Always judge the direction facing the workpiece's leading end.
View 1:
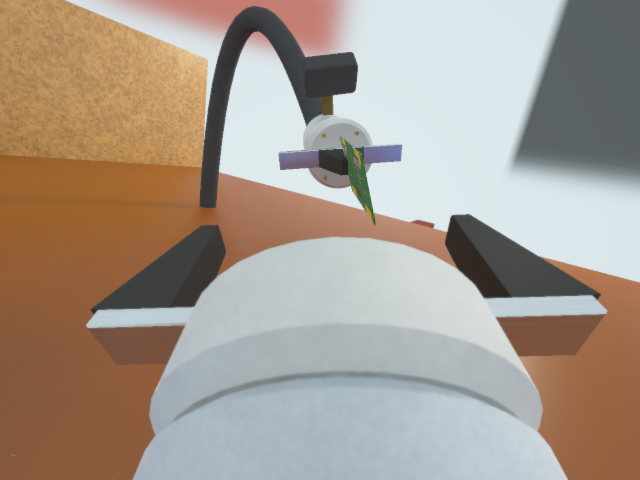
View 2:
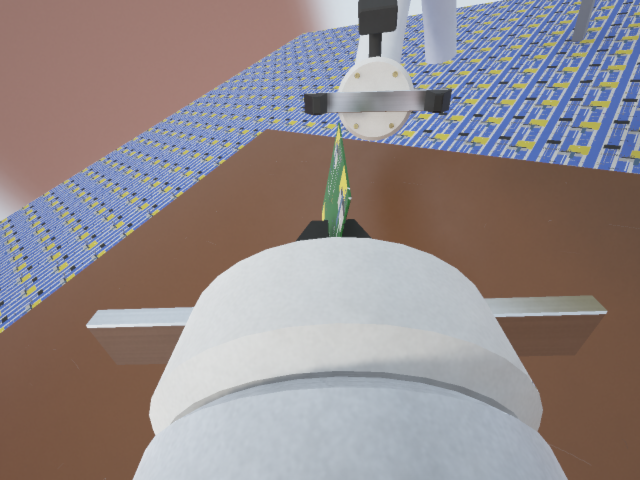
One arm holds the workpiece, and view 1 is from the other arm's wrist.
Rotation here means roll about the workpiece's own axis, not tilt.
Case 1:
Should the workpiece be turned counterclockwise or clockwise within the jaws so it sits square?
clockwise
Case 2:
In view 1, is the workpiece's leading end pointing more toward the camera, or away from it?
toward
